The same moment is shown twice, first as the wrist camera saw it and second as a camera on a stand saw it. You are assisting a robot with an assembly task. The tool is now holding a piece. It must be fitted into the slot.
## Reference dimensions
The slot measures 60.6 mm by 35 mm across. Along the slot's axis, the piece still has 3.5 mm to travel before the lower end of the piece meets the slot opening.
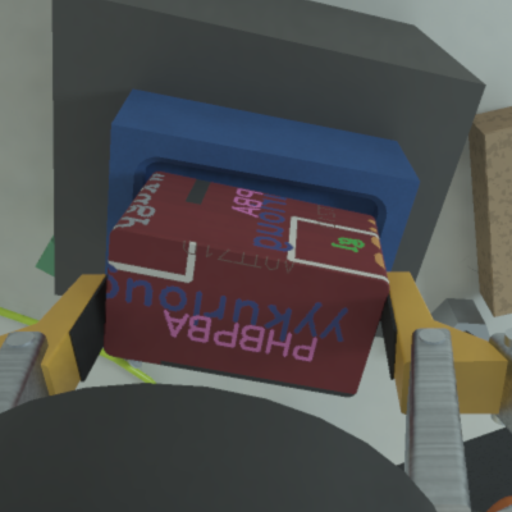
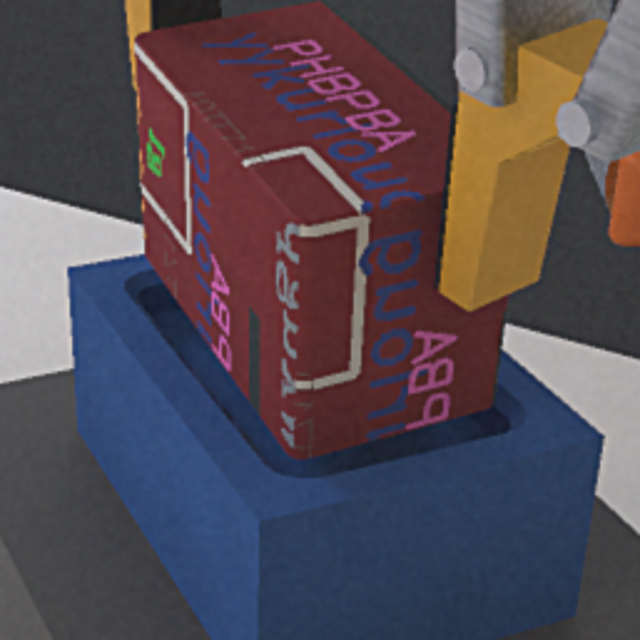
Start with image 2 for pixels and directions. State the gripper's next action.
Swing the piece's back end 6° away from the camera, pivoting on its leading end. Then push it straight in.
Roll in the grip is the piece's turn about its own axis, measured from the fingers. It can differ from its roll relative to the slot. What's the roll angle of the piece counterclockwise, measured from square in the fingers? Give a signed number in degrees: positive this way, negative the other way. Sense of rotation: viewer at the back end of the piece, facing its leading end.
-13
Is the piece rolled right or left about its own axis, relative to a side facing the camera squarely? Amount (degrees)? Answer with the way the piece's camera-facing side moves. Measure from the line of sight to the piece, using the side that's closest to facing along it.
Right, 26°
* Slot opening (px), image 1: [256, 244]
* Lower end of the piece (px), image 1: [256, 249]
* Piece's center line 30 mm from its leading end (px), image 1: [245, 307]
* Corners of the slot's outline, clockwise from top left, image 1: [143, 161], [383, 203], [350, 313], [134, 284]
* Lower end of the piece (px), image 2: [308, 324]
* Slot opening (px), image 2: [311, 344]
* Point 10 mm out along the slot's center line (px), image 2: [313, 282]
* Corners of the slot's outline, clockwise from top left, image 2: [128, 279], [328, 242], [524, 420], [289, 475]
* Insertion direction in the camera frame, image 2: [-0.01, 0.83, 0.56]
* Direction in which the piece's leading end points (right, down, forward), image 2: [0.00, 0.77, 0.64]
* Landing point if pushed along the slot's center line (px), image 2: [307, 345]
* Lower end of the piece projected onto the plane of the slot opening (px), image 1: [256, 242]
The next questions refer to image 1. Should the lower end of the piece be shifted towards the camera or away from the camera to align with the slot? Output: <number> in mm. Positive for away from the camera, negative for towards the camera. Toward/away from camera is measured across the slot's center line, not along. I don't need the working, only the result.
0.6
